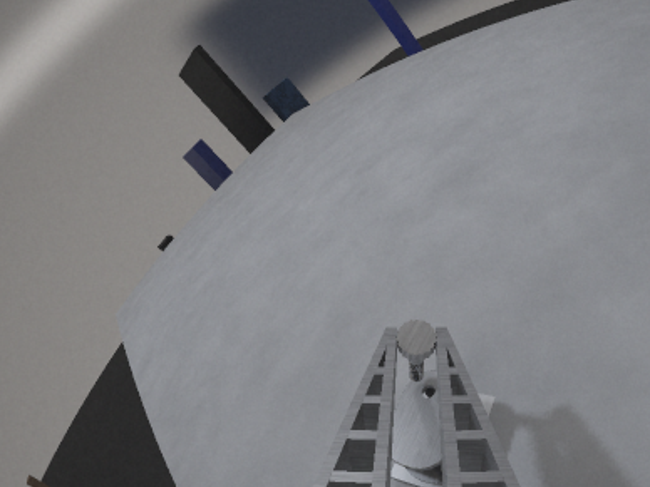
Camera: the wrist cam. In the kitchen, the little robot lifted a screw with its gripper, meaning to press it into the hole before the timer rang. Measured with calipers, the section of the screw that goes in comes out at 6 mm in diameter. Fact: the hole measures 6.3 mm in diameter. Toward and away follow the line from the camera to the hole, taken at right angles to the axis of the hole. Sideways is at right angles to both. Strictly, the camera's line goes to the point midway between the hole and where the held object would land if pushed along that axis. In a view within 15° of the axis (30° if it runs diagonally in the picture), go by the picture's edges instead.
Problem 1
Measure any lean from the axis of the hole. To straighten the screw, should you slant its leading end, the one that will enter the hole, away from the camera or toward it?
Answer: toward
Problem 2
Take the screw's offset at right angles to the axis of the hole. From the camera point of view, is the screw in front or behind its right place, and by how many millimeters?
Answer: Behind, 7 mm
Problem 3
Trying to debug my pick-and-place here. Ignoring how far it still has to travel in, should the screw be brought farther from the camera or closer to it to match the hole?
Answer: Closer
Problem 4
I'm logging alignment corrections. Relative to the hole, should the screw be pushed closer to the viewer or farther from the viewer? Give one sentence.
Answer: It should be pushed closer to the viewer.
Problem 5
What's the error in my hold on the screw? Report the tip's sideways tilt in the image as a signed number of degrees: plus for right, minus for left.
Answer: -13°
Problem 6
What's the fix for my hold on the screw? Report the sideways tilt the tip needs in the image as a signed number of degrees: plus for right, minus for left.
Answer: 13°
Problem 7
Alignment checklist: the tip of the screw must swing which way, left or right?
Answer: right
